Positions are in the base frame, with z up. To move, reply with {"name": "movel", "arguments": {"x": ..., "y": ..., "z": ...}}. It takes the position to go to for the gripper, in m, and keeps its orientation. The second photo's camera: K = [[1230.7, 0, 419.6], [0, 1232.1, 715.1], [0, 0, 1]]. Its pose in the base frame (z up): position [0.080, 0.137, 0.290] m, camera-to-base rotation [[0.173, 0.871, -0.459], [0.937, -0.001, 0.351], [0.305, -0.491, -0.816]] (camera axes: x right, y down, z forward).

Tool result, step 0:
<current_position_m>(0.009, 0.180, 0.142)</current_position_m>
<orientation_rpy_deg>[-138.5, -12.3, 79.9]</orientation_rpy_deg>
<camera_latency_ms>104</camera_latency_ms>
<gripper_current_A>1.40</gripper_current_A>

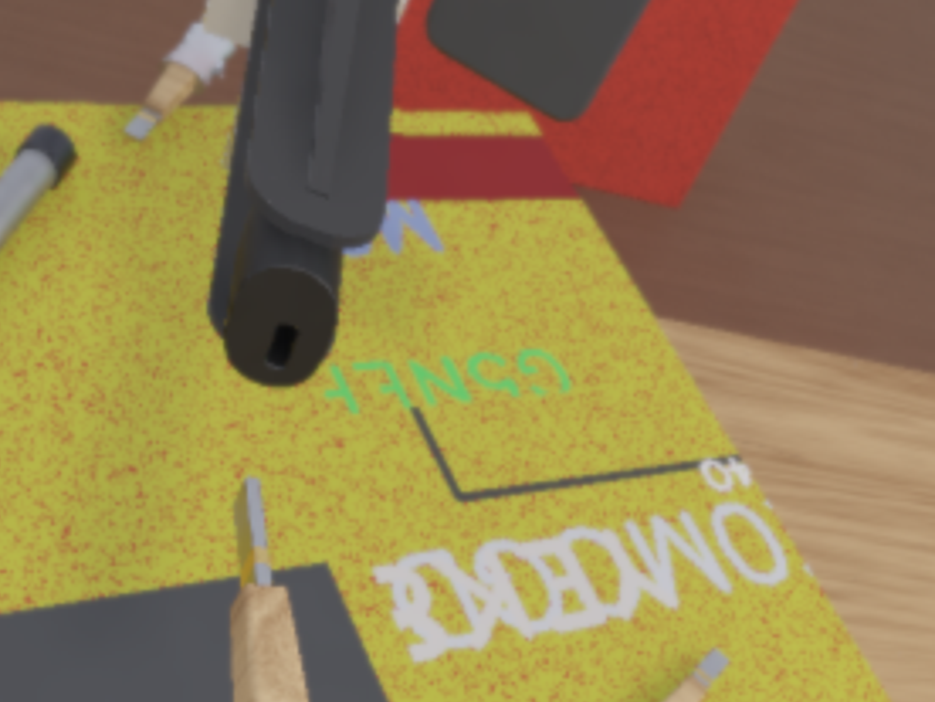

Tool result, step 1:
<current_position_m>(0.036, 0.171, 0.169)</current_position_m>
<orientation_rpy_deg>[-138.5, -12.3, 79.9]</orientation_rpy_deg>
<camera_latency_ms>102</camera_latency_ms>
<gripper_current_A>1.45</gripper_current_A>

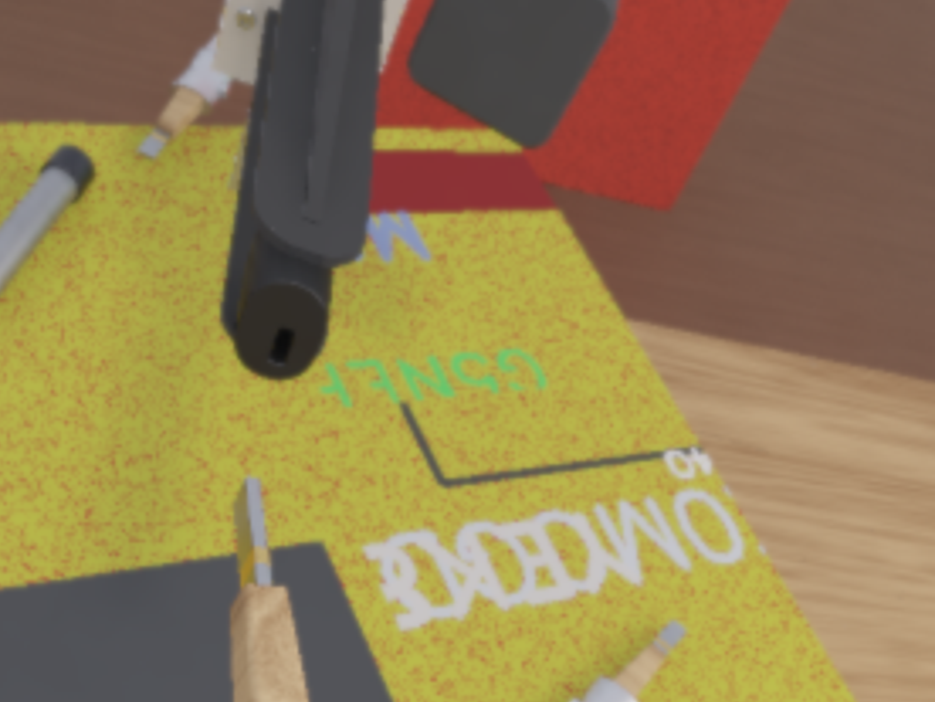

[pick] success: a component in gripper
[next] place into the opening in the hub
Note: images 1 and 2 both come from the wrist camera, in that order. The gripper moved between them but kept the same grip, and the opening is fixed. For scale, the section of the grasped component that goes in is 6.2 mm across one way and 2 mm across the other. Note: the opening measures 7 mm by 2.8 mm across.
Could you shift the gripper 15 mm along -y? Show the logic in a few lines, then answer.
Now at (0.036, 0.171, 0.169)
Move by (0.000, -0.015, 0.000)
x: 0.036 + 0.000 = 0.036
y: 0.171 - 0.015 = 0.156
z: 0.169 + 0.000 = 0.169
Final answer: {"name": "movel", "arguments": {"x": 0.036, "y": 0.156, "z": 0.169}}

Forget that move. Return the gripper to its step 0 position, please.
{"name": "movel", "arguments": {"x": 0.009, "y": 0.180, "z": 0.142}}
